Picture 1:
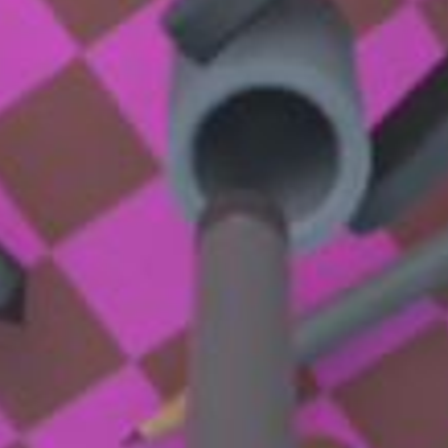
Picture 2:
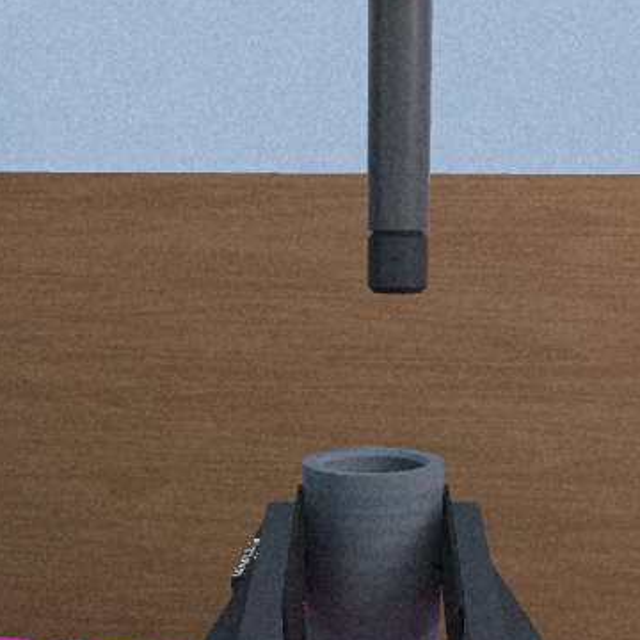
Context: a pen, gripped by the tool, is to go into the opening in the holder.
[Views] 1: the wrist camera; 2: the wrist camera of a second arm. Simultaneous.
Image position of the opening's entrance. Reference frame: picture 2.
(373, 460)
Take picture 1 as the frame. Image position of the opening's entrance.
(266, 162)
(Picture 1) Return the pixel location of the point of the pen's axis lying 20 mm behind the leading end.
(241, 310)
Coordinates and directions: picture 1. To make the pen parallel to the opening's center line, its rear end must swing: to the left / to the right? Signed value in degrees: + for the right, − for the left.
0
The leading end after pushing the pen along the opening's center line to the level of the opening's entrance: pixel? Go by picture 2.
(396, 460)
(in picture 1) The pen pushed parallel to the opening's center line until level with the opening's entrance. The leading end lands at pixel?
(240, 140)
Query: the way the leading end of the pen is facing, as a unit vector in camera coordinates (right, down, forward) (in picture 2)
[0.00, 0.96, 0.27]
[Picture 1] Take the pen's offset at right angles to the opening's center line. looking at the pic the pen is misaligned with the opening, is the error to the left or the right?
to the left
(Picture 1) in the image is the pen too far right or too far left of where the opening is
too far left
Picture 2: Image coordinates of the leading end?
(397, 293)
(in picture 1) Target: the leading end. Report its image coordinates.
(241, 229)
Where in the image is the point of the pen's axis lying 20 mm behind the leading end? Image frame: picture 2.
(398, 155)
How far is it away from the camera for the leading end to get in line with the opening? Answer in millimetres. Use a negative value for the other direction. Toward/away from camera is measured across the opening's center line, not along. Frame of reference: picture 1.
2.6
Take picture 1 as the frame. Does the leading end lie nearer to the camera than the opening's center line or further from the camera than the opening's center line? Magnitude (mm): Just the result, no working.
2.6 mm nearer
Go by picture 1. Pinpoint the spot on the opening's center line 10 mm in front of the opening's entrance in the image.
(267, 194)
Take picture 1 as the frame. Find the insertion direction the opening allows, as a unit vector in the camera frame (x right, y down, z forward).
[0.00, -0.51, 0.86]
